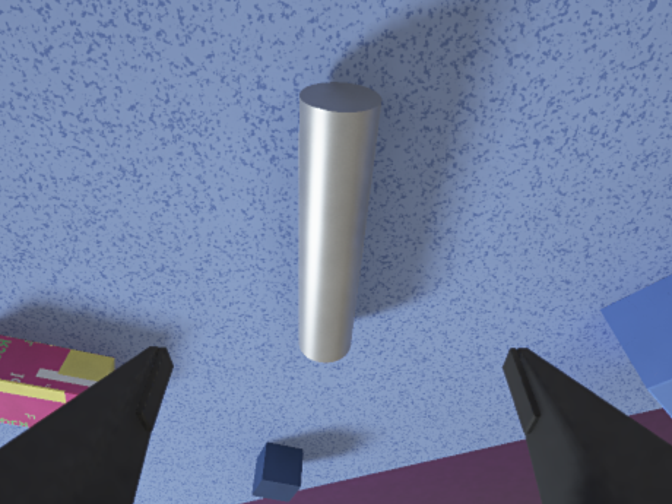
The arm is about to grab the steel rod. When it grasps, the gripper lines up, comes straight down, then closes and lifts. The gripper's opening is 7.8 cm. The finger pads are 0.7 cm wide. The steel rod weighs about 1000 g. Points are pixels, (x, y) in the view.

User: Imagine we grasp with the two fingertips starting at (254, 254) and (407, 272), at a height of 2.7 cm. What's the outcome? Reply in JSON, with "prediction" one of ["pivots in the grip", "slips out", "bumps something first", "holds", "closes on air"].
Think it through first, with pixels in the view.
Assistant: Way in: clear.
The fingers overlap it by 0.6 cm from their tips.
They meet a corner or a slope.
That's too steep for friction to hold.
Answer: {"prediction": "slips out"}
